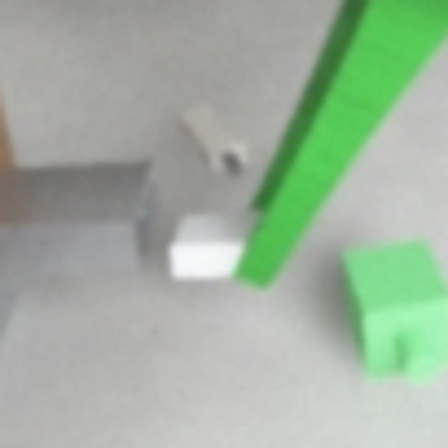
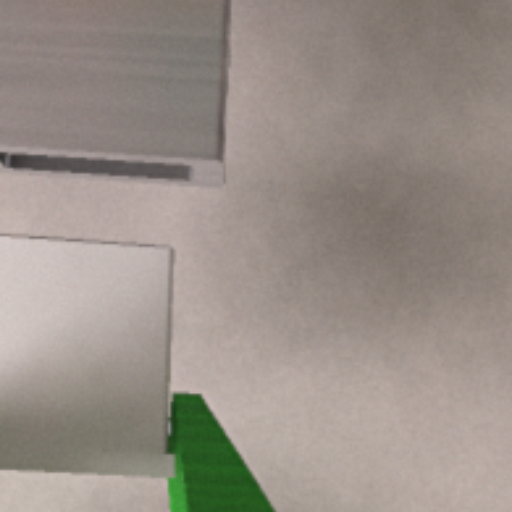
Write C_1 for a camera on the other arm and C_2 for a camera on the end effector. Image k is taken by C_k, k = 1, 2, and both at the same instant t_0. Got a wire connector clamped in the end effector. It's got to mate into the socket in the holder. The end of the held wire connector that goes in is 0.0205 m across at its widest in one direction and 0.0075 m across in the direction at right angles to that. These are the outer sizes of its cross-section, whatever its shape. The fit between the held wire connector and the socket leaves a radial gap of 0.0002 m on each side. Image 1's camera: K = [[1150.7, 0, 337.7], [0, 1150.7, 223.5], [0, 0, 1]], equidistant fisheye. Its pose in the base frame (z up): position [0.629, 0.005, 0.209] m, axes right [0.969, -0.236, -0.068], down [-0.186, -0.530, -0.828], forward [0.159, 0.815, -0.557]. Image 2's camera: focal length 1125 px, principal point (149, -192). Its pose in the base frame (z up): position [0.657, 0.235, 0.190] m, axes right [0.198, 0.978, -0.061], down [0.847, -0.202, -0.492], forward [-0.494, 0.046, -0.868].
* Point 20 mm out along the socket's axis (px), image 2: (74, 378)
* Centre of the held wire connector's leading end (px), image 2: (76, 244)

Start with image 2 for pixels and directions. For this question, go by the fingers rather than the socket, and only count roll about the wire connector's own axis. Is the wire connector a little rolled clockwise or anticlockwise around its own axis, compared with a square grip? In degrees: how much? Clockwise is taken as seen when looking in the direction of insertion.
Clockwise, 4°

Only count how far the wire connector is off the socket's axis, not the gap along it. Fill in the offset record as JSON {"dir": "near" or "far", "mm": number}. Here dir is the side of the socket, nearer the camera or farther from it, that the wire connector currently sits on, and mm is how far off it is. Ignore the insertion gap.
{"dir": "far", "mm": 7}

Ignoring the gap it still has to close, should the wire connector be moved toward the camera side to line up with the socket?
Yes
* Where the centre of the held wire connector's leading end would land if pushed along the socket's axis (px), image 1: (150, 246)
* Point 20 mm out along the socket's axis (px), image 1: (233, 212)

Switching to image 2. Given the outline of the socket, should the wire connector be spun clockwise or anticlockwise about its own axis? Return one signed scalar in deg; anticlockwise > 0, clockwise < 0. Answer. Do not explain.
12

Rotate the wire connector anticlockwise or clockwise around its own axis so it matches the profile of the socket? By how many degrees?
Anticlockwise, 12°

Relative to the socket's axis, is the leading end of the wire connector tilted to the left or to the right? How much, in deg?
Left, 2°
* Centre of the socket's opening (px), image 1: (147, 215)
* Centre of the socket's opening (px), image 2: (95, 166)
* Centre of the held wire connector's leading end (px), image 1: (179, 245)
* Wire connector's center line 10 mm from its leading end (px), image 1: (222, 243)
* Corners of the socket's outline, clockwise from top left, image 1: (152, 176), (157, 205), (142, 256), (136, 227)
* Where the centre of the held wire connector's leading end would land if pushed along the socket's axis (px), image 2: (83, 179)
